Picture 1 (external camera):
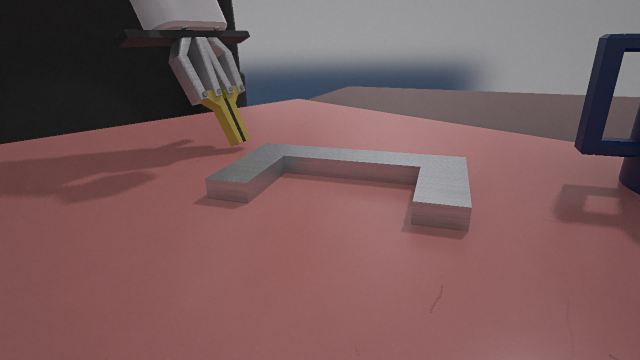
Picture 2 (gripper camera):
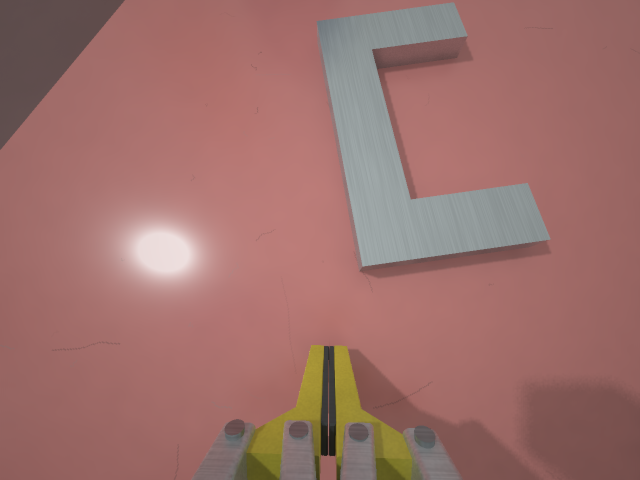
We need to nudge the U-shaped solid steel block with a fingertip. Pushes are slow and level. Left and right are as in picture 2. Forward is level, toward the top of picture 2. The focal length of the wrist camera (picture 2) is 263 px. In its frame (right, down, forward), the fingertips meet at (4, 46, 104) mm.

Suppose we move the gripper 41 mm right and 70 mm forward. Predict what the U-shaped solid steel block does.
It slides, and turns counterclockwise by about 10° (seen from above).
